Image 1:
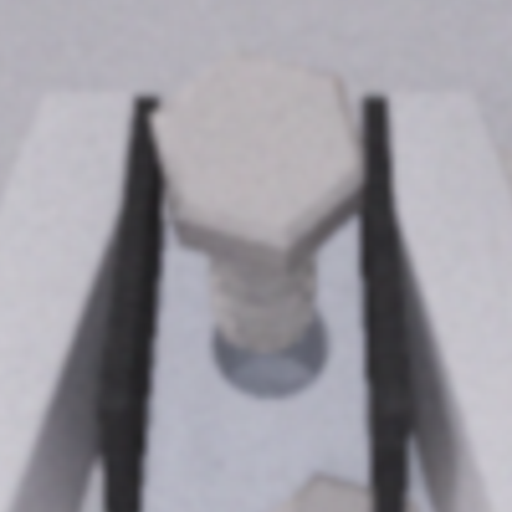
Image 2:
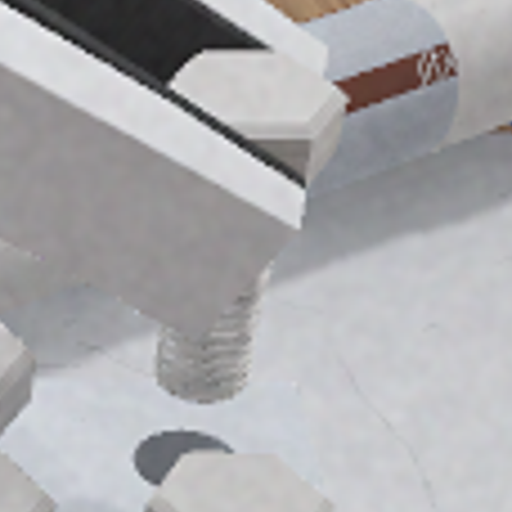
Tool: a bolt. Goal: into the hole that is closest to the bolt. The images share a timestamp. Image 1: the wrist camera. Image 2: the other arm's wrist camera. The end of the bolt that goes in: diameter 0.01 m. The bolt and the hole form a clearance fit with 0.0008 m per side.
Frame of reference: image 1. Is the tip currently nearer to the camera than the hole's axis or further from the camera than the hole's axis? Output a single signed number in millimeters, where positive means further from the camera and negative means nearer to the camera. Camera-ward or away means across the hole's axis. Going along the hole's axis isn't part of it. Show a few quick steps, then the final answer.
Image 1: tip at x=263, y=303, hole at x=270, y=342
Image 2: tip at x=199, y=377, hole at x=187, y=462
Let g be the gap along the axis, d the offset away from image 1's camera, and s the offset to the right in image 1
s ≈ -0.7 mm
In image 1 it looks 3.5 mm out along the axis: 0.37 g + 0.93 d = 3.5
In image 2 it looks 8.9 mm out along the axis: 0.8 g + 0.01 d - 0.6 s = 8.9
Solving: g = 10.6 mm, d = -0.5 mm
Final answer: -0.5
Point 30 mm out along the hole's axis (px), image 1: x=269, y=209
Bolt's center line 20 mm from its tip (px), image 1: x=261, y=211
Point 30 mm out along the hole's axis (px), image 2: x=234, y=219
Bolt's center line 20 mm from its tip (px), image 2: x=230, y=210
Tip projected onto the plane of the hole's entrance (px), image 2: x=184, y=458
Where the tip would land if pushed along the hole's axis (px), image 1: x=264, y=346
